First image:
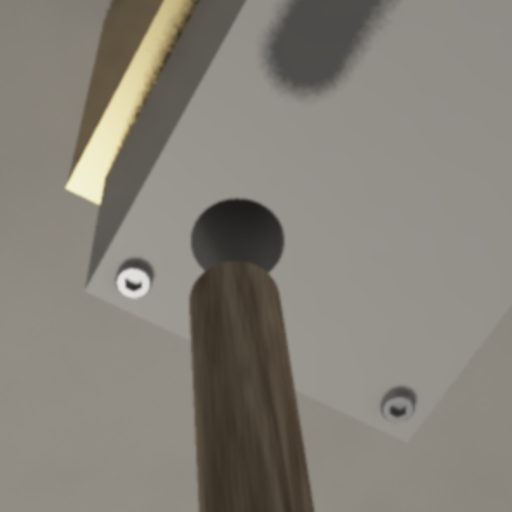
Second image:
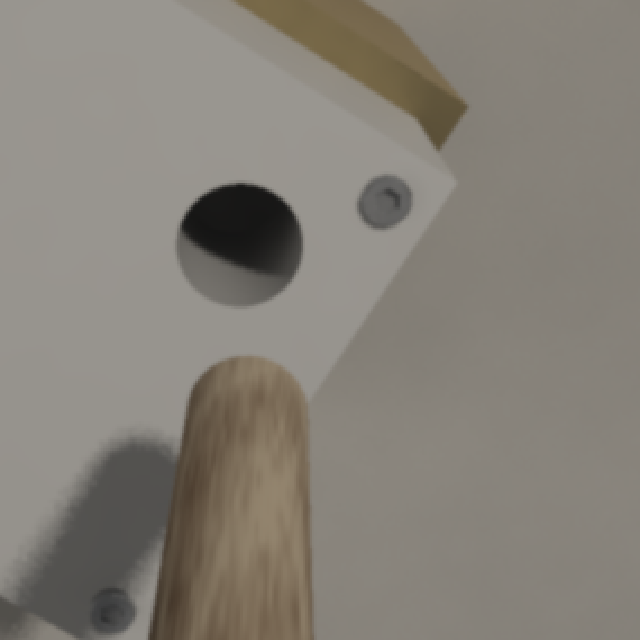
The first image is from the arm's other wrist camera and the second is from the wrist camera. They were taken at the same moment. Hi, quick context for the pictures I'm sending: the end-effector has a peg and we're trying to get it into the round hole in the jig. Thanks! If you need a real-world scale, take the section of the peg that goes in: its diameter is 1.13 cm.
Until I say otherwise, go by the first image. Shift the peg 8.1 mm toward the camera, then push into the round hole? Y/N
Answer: No. That move goes the wrong way. Swing the peg's back end 3° left, pivoting on its tip. Shift the peg 8.1 mm away from the camera. Then slide it straight in.
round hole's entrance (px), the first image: [237, 241]
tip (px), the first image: [234, 301]
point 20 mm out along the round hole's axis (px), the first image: [238, 308]
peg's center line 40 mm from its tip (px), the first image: [254, 492]
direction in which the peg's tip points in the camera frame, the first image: [-0.07, -0.57, 0.82]
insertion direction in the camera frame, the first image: [-0.02, -0.57, 0.82]
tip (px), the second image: [247, 413]
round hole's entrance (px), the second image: [239, 245]
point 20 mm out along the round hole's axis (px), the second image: [243, 293]
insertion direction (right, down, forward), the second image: [0.00, -0.33, 0.94]
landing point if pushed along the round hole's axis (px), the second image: [240, 318]
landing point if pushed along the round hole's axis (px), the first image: [233, 190]
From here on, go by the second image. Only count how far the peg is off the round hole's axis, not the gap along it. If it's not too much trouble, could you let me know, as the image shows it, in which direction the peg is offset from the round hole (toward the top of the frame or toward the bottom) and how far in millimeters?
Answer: Toward the bottom of the frame, 8.1 mm
